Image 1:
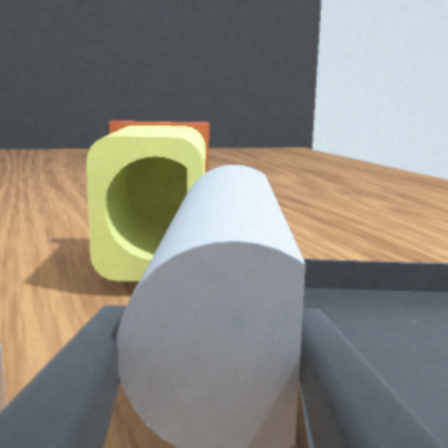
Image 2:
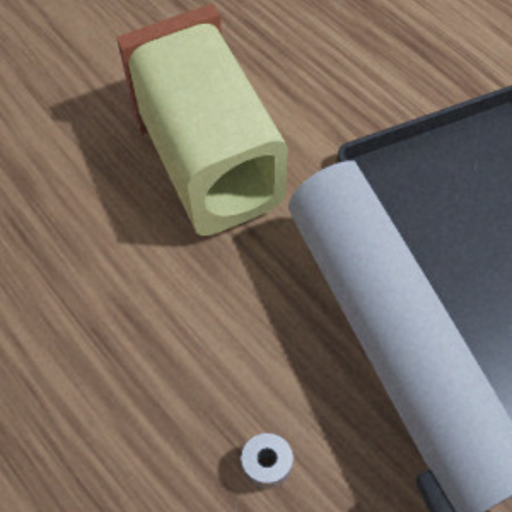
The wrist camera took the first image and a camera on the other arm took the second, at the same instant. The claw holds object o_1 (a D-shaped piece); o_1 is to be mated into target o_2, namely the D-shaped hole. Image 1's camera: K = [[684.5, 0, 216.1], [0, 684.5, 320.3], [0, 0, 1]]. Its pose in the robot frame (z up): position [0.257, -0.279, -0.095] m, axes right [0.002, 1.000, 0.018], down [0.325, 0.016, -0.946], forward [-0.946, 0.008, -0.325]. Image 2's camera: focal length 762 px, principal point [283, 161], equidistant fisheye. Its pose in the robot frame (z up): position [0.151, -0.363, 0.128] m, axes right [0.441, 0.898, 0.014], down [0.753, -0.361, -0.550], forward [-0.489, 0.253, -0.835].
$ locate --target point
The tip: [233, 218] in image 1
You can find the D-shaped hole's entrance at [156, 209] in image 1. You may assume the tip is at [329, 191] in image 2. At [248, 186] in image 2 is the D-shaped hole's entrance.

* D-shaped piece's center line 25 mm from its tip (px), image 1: [233, 230]
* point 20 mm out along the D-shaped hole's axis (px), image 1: [151, 219]
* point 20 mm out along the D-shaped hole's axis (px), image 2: [269, 224]
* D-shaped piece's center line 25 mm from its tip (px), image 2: [357, 239]
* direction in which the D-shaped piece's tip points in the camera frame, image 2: [-0.42, -0.75, 0.52]
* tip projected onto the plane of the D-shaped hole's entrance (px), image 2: [310, 160]
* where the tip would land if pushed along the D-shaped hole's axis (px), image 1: [232, 210]

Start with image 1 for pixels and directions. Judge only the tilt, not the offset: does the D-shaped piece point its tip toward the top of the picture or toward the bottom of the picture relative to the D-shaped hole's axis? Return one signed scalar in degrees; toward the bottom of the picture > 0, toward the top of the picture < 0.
2

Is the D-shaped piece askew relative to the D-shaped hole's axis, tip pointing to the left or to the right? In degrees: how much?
right, 2°

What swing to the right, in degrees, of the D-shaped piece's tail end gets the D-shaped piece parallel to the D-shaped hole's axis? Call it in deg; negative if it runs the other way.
2

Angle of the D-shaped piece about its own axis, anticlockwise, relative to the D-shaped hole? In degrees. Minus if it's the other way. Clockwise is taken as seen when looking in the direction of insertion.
0

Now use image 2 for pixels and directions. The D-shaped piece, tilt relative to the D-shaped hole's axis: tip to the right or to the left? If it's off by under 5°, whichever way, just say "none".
none

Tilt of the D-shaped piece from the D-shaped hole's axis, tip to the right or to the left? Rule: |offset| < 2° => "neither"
neither
